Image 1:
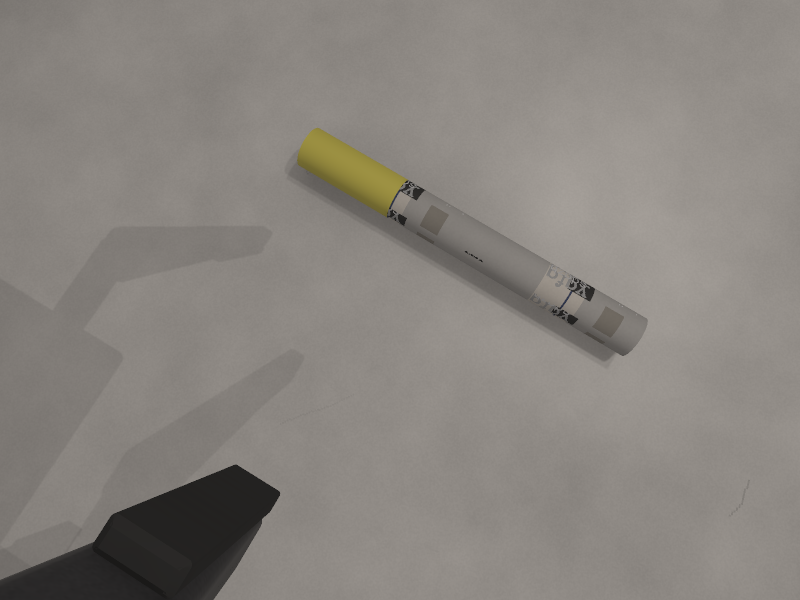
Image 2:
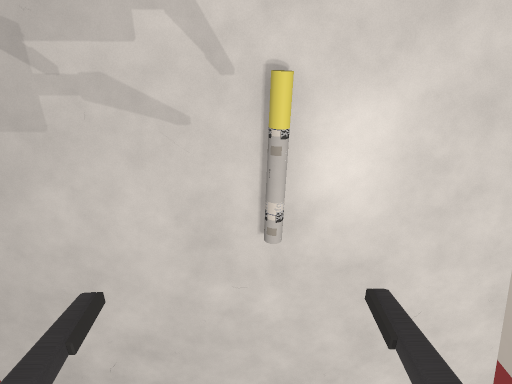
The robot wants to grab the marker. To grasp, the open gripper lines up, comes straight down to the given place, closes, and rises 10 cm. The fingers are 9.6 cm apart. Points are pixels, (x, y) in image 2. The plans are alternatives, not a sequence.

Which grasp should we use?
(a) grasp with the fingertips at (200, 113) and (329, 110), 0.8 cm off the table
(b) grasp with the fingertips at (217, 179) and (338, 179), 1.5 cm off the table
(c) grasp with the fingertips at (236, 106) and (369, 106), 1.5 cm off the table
(a)

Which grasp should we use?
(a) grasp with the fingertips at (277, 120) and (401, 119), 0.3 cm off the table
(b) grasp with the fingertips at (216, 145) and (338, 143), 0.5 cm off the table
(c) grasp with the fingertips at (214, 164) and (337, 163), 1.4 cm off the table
(b)

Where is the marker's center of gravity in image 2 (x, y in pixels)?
(277, 164)

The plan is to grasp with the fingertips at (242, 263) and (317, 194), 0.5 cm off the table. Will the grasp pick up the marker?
No

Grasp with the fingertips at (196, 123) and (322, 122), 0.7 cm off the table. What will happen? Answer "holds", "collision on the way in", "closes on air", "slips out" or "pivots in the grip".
holds

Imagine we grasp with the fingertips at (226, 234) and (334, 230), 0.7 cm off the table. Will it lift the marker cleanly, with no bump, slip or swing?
Yes

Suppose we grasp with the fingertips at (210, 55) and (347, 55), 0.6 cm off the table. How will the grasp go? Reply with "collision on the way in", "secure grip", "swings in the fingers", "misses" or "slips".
misses

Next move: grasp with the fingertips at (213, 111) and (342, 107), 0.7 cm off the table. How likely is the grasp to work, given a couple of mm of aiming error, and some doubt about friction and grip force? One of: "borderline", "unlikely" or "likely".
likely

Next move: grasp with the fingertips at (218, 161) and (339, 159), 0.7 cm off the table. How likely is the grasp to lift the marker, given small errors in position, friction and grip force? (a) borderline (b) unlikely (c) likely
c
